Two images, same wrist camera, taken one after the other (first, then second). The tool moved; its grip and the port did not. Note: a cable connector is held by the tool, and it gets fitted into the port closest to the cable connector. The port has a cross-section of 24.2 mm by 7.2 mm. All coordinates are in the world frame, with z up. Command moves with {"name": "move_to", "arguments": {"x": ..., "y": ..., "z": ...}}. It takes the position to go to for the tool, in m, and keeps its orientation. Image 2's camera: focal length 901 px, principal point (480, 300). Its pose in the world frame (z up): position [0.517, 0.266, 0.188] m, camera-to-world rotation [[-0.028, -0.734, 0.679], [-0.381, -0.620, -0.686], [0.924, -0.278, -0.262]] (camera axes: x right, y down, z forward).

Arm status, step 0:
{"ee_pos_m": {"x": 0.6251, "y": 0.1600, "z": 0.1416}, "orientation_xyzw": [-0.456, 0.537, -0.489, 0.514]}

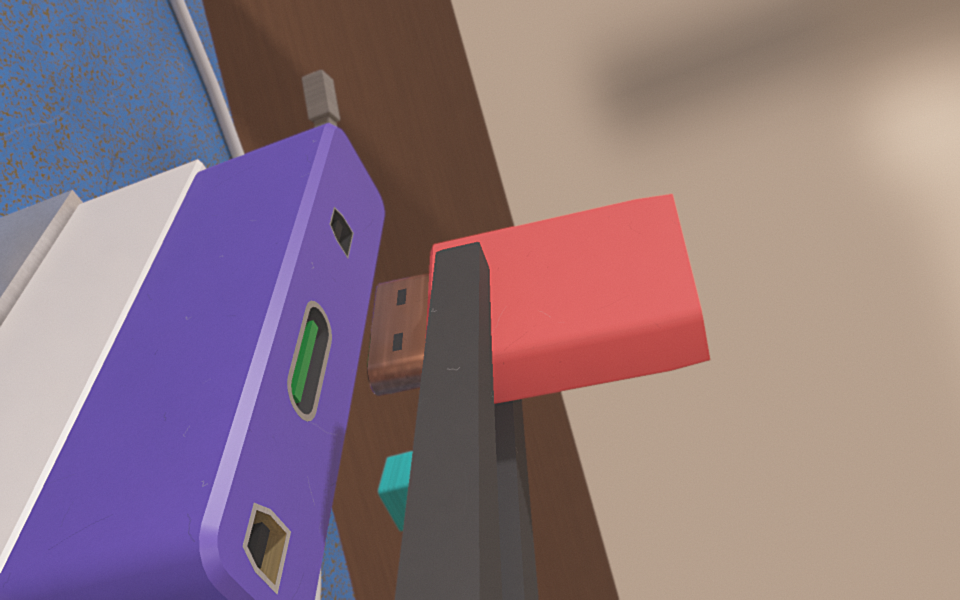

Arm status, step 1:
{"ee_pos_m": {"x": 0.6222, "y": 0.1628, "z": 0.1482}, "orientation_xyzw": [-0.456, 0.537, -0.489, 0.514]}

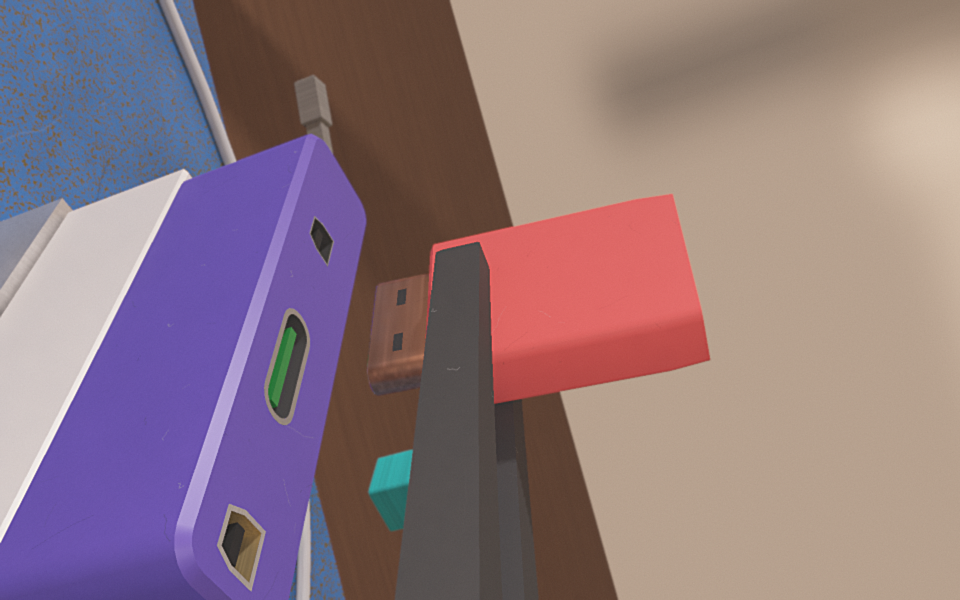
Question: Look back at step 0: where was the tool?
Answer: {"x": 0.6251, "y": 0.1600, "z": 0.1416}

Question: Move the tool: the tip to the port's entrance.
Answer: {"name": "move_to", "arguments": {"x": 0.6271, "y": 0.1578, "z": 0.1272}}

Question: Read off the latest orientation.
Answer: [-0.456, 0.537, -0.489, 0.514]

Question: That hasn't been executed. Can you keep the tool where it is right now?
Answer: {"name": "move_to", "arguments": {"x": 0.6222, "y": 0.1628, "z": 0.1482}}
